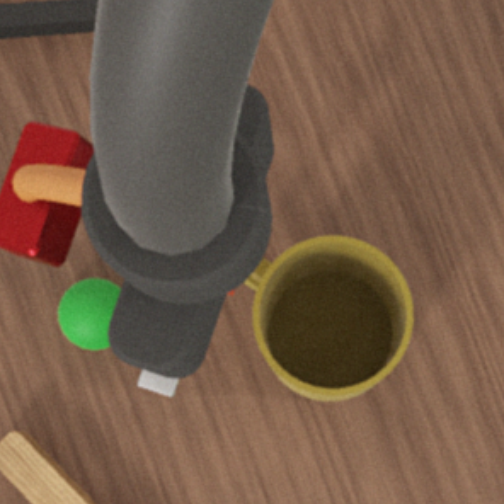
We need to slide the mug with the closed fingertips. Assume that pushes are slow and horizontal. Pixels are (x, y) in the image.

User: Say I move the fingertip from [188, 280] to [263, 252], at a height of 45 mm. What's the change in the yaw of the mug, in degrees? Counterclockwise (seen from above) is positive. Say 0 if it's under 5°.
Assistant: -26
